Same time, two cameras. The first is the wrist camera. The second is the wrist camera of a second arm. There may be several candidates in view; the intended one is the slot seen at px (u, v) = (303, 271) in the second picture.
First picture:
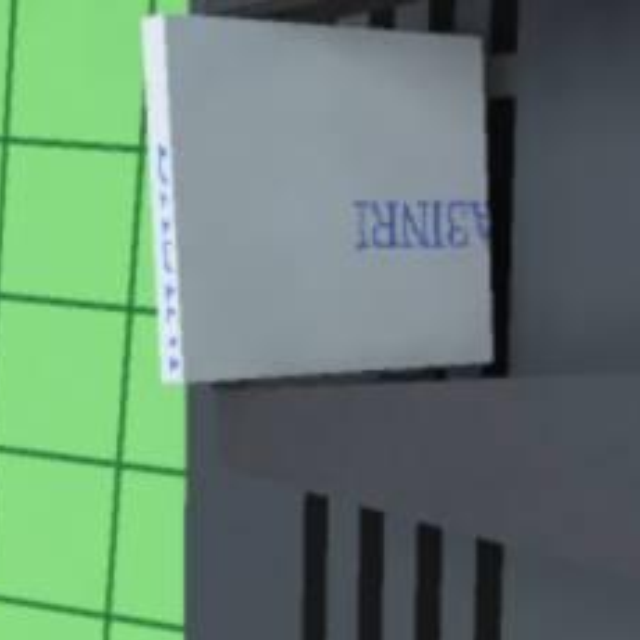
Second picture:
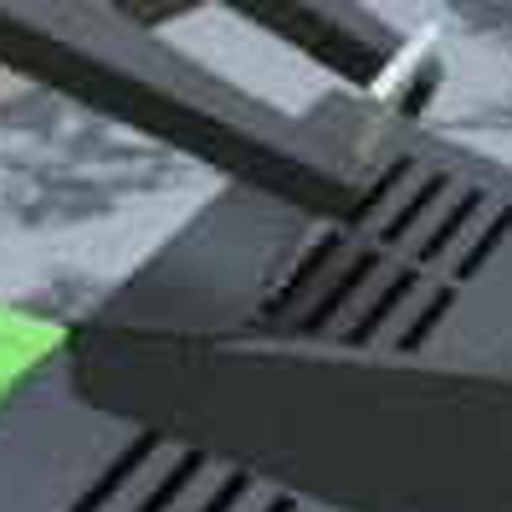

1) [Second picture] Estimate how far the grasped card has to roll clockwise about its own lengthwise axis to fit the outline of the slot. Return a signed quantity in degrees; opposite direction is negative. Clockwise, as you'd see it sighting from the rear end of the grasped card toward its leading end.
3

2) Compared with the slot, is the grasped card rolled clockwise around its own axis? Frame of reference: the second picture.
No

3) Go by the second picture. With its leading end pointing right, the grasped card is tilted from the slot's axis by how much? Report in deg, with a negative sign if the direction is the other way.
-9

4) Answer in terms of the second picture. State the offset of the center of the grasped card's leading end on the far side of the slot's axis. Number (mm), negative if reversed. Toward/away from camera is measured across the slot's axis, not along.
-4

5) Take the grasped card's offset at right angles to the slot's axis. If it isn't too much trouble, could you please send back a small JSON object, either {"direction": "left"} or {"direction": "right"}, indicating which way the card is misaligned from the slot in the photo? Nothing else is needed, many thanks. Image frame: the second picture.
{"direction": "left"}

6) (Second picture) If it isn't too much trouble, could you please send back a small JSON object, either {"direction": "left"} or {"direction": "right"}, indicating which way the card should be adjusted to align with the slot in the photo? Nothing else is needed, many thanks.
{"direction": "right"}
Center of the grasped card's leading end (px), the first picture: [478, 202]
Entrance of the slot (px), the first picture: [497, 258]
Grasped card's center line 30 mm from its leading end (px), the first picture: [182, 201]
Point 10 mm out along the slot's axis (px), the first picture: [426, 255]
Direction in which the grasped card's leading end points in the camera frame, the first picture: [0.74, -0.13, 0.66]
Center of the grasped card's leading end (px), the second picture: [294, 255]
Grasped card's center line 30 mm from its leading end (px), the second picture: [399, 71]
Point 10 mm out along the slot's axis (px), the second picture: [325, 210]
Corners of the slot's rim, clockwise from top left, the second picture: [330, 230], [346, 238], [275, 316], [257, 307]
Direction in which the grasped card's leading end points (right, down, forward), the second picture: [-0.35, 0.73, 0.59]
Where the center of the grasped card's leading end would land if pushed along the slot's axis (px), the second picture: [285, 282]
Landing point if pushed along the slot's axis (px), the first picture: [508, 204]
